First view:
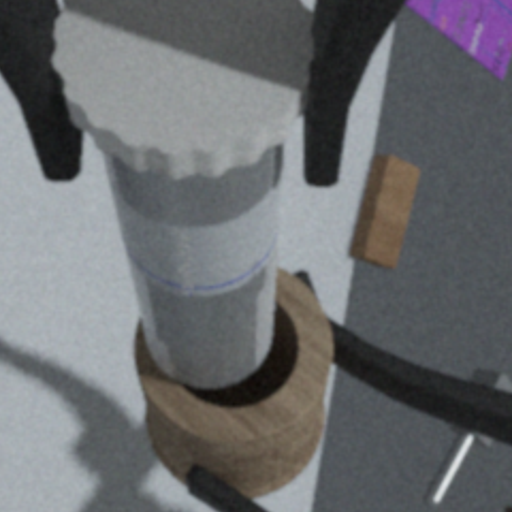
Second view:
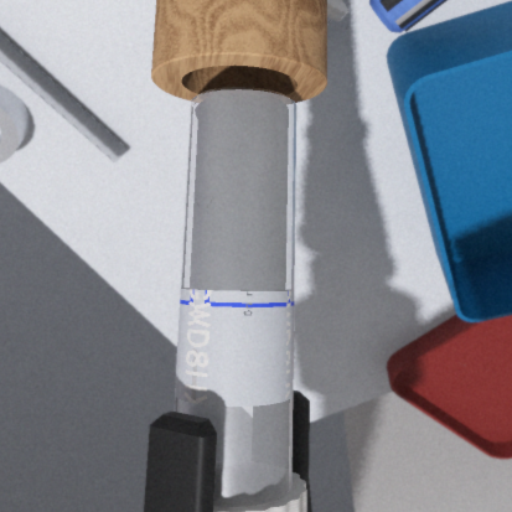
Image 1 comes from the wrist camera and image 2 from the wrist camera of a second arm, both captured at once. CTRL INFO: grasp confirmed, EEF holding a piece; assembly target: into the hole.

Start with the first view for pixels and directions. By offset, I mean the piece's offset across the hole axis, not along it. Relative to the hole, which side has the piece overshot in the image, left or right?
Left
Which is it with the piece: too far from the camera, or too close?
Too far from the camera, 2.5 mm.
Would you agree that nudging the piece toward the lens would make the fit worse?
No
